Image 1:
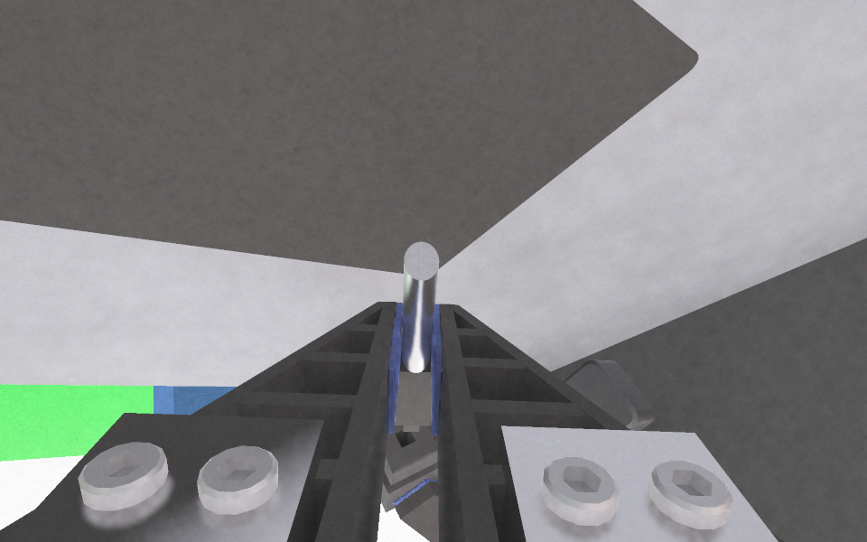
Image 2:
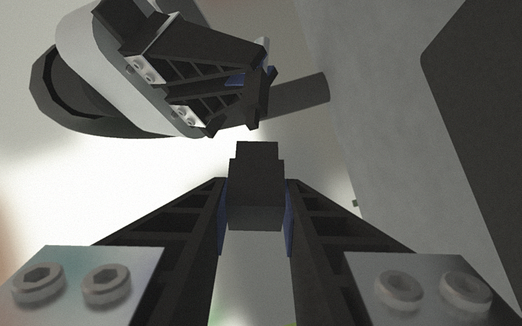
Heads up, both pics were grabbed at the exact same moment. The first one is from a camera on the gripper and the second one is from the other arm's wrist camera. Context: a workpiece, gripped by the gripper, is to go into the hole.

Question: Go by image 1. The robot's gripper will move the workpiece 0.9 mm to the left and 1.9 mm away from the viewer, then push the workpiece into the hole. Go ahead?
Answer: No. Tilt the workpiece's back end 3.0° to the right, pivoting on its leading end. Roll it 27.9° anticlockwise, as seen from its back end. Then make that move, and slide it straight in.
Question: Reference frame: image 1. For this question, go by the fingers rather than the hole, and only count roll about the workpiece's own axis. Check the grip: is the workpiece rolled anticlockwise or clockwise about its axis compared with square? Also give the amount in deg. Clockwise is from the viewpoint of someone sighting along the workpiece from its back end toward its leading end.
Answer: 1.7° anticlockwise
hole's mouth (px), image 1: [405, 437]
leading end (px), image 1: [411, 424]
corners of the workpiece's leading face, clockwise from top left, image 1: [403, 417], [419, 417], [419, 432], [403, 432]
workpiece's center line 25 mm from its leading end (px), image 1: [415, 364]
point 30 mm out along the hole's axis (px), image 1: [415, 377]
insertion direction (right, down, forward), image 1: [-0.11, 0.65, 0.76]
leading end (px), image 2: [251, 126]
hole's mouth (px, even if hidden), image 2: [256, 153]
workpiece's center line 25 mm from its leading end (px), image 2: [257, 82]
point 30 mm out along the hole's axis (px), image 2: [258, 91]
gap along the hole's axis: 12.0 mm
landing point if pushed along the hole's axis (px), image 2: [250, 153]
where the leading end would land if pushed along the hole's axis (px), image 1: [407, 445]
